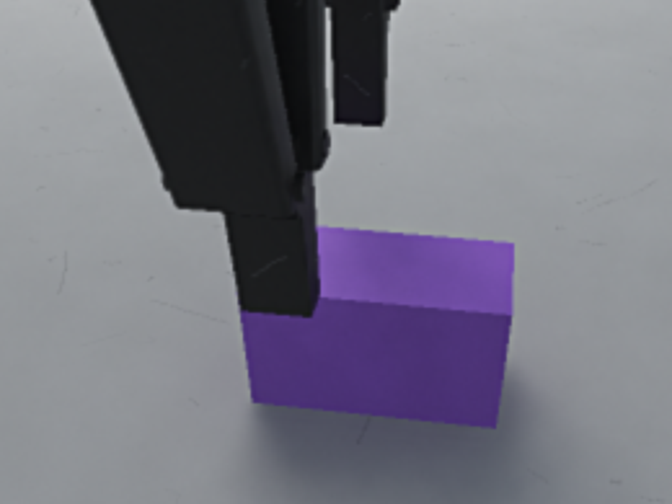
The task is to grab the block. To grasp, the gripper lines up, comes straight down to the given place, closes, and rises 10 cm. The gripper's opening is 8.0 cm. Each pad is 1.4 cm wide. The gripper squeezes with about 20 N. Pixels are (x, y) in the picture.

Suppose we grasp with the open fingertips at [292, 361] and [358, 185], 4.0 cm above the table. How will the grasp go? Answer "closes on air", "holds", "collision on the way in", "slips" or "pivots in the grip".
closes on air
